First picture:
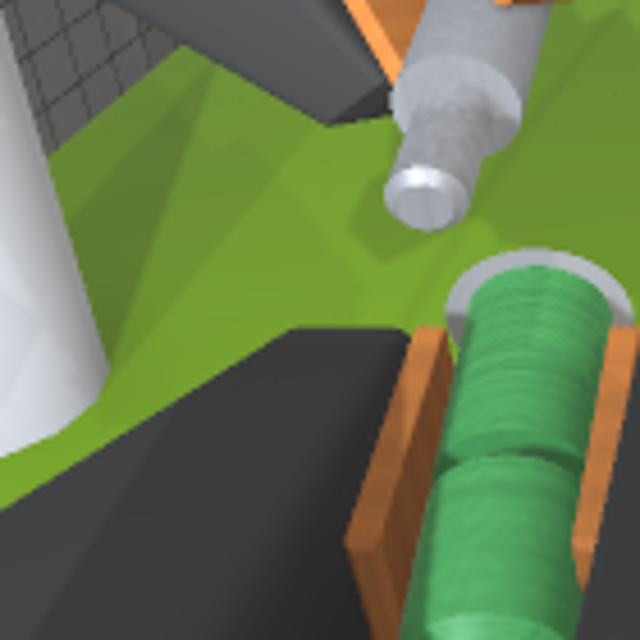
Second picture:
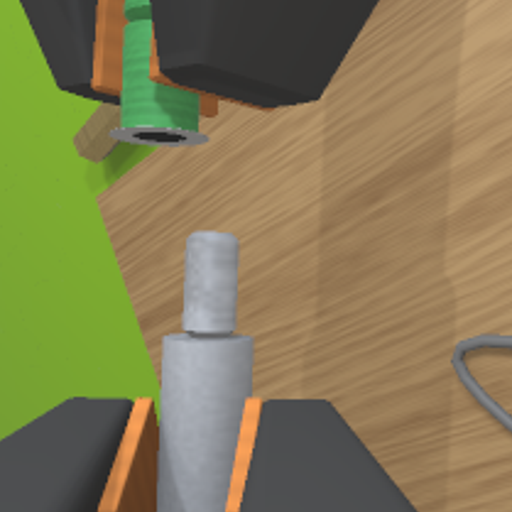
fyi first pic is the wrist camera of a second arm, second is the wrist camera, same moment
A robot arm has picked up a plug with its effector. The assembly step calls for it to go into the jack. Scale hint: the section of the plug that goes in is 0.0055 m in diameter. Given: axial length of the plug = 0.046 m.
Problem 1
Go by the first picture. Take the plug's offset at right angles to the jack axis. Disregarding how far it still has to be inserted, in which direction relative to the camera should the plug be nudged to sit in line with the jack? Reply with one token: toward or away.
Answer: toward

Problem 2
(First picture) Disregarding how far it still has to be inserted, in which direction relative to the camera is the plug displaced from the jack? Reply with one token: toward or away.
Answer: away

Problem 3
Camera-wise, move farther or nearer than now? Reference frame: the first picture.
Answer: Nearer

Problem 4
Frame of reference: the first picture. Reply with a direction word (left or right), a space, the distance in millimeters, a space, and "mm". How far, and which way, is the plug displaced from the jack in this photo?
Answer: left 8.3 mm

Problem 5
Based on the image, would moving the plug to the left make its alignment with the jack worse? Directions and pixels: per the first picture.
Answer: Yes

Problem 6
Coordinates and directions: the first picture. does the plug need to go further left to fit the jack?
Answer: no

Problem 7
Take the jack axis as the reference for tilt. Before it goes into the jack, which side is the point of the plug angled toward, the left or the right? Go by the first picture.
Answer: It's angled toward the left.
